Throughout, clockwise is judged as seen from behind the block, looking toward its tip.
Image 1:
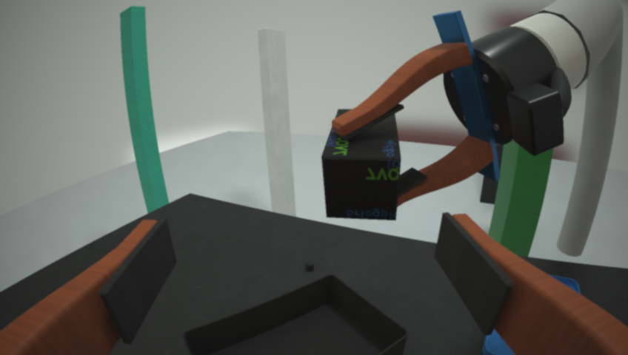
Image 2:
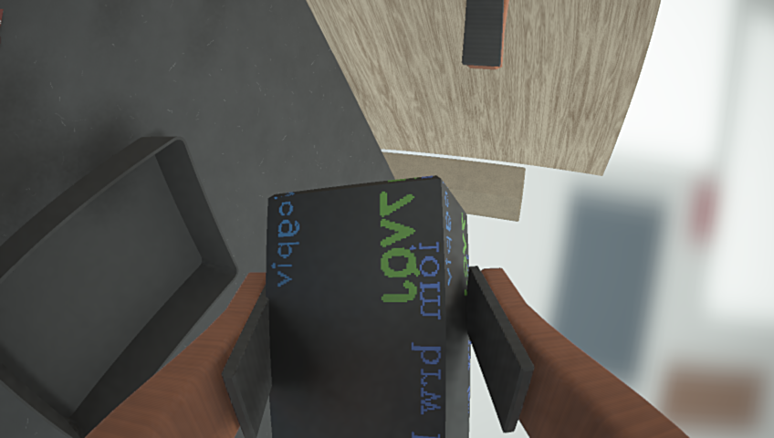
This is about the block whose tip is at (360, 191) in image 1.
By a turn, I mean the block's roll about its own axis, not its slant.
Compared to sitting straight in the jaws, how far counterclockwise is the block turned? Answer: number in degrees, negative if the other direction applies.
21
